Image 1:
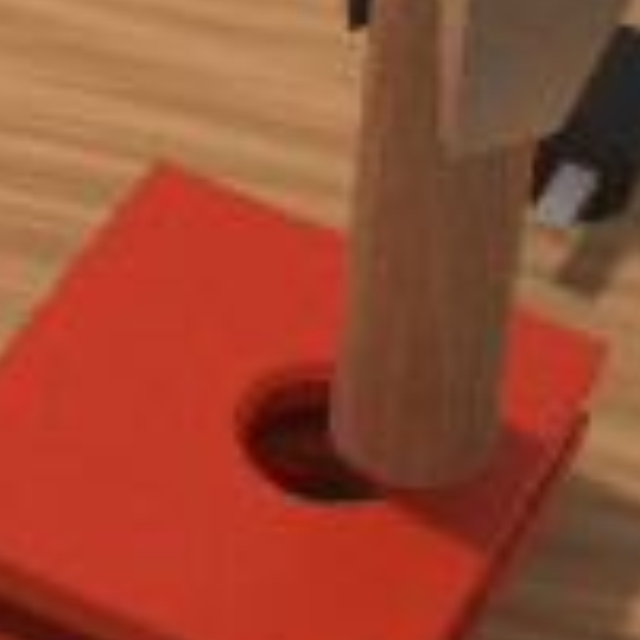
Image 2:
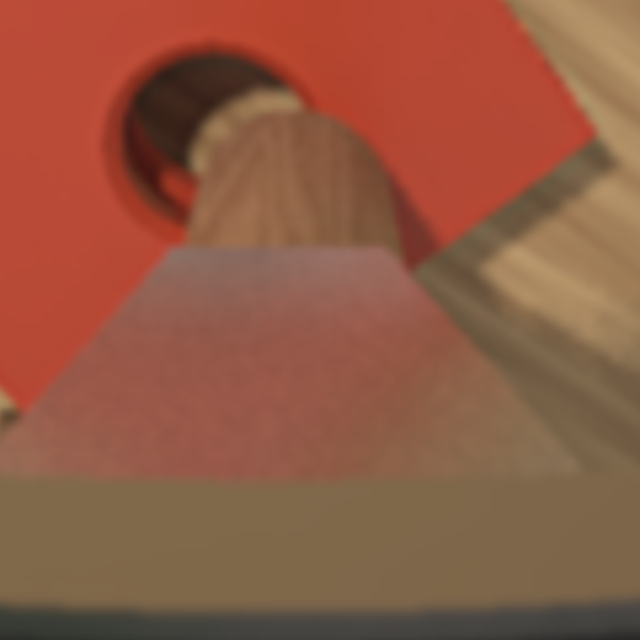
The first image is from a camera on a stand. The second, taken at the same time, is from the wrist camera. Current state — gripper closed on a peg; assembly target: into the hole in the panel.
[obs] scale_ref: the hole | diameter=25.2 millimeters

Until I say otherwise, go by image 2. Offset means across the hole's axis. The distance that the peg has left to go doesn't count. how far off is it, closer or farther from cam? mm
farther, 5.8 mm
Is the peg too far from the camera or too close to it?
Too far from the camera, by 5.8 mm.
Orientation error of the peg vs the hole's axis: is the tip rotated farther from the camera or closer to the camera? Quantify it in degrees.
Farther, 5 degrees
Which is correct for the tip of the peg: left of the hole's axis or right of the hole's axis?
Right
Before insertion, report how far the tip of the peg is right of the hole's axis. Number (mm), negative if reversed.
10.6
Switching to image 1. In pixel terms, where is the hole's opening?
[329, 431]
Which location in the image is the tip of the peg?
[412, 429]
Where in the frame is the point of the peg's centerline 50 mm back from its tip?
[444, 161]
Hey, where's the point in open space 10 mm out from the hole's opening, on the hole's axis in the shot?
[338, 383]
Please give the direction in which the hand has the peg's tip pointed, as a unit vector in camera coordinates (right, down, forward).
[-0.09, 0.85, 0.52]
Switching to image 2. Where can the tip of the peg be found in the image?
[293, 202]
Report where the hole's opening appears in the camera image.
[213, 149]
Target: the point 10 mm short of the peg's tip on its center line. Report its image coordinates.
[293, 226]
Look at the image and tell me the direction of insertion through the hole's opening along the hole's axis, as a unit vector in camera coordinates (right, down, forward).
[0.00, -0.21, 0.98]
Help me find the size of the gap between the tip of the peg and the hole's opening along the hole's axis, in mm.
2.8 mm
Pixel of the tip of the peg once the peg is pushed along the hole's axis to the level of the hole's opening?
[293, 194]
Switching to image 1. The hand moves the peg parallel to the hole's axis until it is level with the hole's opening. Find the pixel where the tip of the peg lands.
[409, 443]
